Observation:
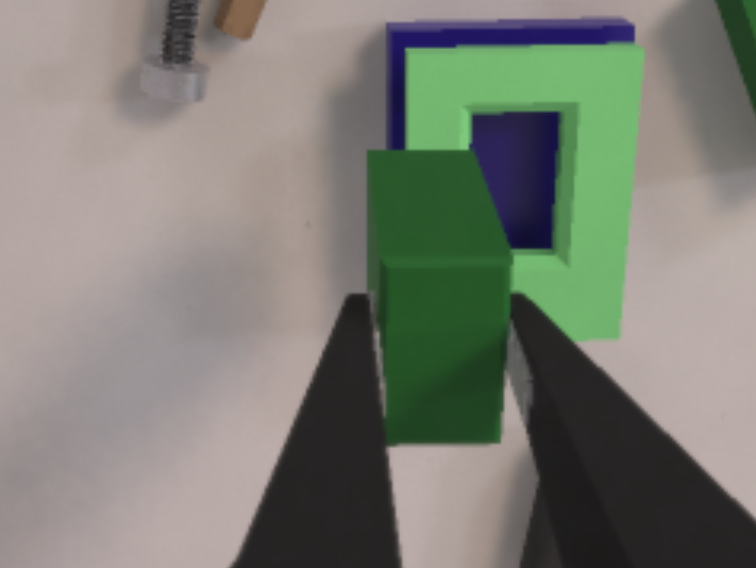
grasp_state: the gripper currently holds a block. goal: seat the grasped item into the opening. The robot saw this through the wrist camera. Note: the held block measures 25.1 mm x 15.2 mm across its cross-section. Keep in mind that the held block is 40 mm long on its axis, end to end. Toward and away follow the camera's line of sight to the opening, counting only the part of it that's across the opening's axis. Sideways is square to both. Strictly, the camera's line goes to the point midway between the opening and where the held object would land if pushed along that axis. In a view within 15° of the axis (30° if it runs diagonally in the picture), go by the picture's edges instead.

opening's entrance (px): (516, 189)
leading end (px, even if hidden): (417, 228)
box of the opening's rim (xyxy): [468, 113, 567, 261]
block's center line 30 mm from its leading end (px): (435, 320)
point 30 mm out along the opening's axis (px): (556, 252)
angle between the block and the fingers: 1.9°
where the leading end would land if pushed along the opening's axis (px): (399, 176)
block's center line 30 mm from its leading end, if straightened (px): (446, 311)
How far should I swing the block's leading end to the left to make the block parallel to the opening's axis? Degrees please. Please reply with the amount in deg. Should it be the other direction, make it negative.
+3.2
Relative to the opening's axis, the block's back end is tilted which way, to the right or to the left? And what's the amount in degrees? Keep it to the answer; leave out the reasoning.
left, 3.2°
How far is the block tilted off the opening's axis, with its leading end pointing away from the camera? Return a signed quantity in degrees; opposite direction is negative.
-1.0
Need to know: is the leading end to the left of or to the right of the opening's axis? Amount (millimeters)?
left, 17 mm
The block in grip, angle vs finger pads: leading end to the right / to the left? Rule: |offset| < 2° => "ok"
ok
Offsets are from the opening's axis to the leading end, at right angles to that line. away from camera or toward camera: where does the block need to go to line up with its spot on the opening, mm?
away from camera, 12 mm
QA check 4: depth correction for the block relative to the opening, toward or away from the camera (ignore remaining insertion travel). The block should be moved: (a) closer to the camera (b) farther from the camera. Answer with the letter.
b
